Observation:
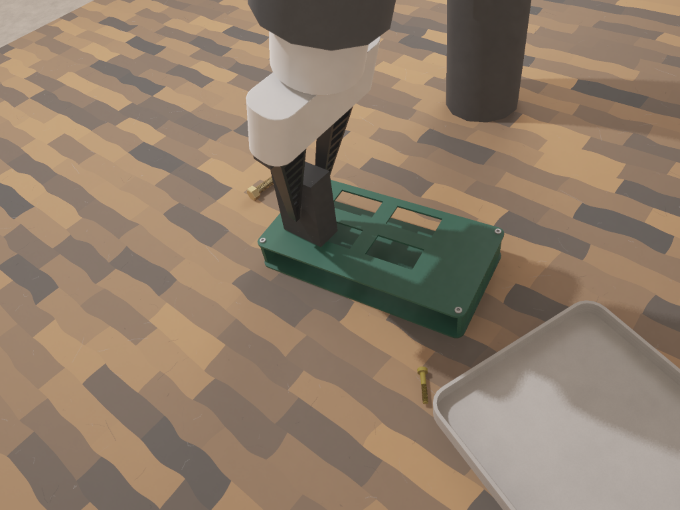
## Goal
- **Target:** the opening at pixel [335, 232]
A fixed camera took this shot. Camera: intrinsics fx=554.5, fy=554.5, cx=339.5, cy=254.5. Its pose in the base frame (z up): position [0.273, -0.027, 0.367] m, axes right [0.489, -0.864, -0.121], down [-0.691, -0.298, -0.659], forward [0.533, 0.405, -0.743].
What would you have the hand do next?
Twist the gripped rectangular piece 8° counterclockwise, as seen from its top. Move the gripped rectangular piece 20 mm right and 8 mm towards the camera. Then push it straight in.

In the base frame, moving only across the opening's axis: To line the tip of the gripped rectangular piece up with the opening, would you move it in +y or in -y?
-y

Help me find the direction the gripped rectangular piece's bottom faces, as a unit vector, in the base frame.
[-0.04, 0.00, -1.00]

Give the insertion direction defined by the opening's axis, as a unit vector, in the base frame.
[0.00, 0.00, -1.00]

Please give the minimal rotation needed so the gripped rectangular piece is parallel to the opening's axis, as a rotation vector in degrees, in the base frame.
[0, -3, 0]
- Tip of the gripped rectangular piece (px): (310, 230)
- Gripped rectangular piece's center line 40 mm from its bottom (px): (304, 194)
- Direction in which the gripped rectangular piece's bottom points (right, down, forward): [0.10, 0.69, 0.72]
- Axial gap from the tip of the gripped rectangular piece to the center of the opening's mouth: 1 mm
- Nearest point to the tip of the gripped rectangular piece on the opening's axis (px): (334, 231)
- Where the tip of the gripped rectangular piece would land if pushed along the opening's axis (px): (310, 230)
